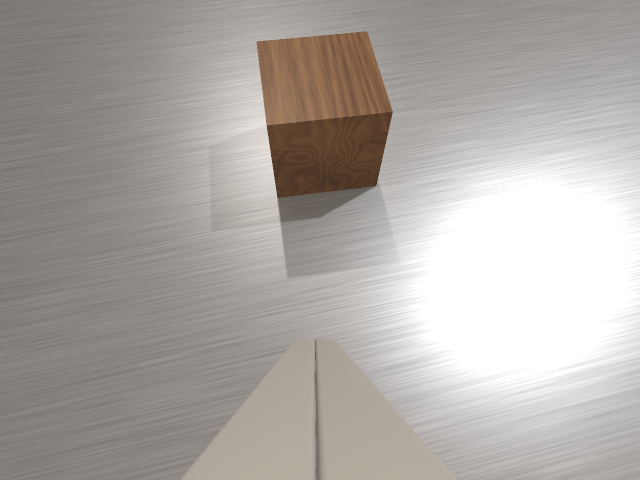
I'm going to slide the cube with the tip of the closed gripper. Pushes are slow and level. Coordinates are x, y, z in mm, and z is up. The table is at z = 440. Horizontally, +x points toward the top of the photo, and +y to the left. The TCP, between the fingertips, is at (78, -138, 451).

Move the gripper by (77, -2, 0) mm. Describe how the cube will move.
It slides along with almost no turn.

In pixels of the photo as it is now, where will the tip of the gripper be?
(320, 160)

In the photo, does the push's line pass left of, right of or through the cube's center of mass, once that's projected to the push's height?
Through it

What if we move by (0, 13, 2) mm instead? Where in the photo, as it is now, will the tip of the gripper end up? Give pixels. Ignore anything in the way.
(275, 342)

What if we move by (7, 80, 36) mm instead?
(4, 285)

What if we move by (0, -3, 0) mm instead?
(324, 345)
